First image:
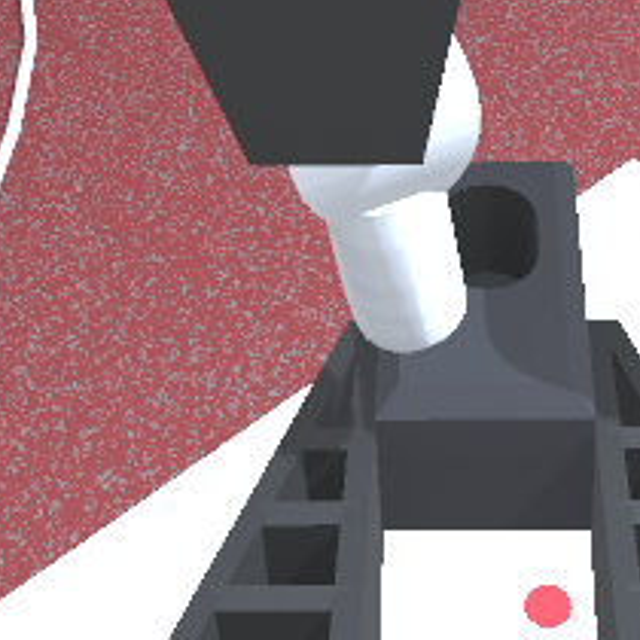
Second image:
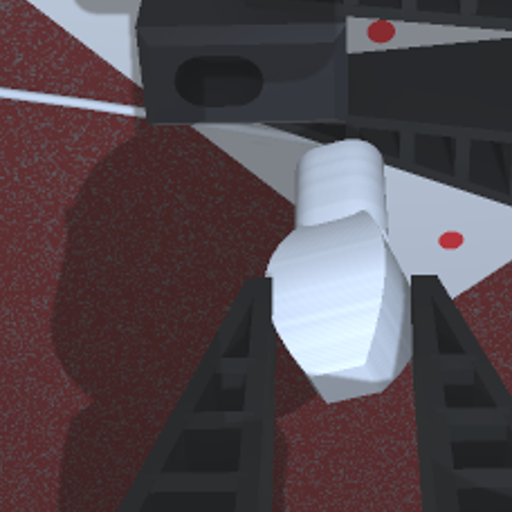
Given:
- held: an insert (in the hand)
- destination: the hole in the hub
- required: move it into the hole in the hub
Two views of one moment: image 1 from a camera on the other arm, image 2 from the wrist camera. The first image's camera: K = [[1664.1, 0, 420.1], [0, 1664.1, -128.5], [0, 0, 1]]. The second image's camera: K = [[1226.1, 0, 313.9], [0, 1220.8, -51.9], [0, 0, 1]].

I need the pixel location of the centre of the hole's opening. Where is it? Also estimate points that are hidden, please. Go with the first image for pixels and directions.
x=487, y=234
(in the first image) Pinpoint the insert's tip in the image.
x=404, y=293
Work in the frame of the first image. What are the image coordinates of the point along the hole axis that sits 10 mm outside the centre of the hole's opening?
x=485, y=149
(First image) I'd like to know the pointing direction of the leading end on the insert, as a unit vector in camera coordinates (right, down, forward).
[0.16, 0.83, 0.53]
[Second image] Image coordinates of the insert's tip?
x=339, y=163
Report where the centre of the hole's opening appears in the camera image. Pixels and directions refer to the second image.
x=218, y=81
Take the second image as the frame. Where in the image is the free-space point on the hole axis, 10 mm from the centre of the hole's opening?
x=213, y=125
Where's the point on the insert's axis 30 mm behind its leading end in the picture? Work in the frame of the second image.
x=344, y=351
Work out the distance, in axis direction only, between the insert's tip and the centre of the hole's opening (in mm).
10.7 mm
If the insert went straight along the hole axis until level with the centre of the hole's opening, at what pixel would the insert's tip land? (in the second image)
x=338, y=114
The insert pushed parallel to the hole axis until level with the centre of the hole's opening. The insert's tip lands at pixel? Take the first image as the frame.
x=409, y=388
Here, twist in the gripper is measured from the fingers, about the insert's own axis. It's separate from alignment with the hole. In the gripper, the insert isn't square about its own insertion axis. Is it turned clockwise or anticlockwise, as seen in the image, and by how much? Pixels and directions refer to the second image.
anticlockwise, 19.3°
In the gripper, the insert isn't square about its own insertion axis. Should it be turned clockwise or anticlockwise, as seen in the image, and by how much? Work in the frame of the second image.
clockwise, 19.3°
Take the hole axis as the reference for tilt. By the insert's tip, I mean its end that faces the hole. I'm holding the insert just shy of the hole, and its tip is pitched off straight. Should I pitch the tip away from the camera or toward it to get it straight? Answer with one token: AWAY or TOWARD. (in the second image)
AWAY
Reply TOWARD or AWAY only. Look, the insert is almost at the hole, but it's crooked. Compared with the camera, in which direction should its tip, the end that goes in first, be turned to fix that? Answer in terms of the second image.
AWAY
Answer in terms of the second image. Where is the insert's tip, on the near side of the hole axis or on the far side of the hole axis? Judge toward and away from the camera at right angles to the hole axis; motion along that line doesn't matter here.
Far side
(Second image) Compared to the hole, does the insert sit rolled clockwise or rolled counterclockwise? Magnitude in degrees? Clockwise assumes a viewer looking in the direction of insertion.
Counterclockwise, 19.4 degrees
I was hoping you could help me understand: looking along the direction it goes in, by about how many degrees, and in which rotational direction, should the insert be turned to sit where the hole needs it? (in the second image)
19.4° clockwise
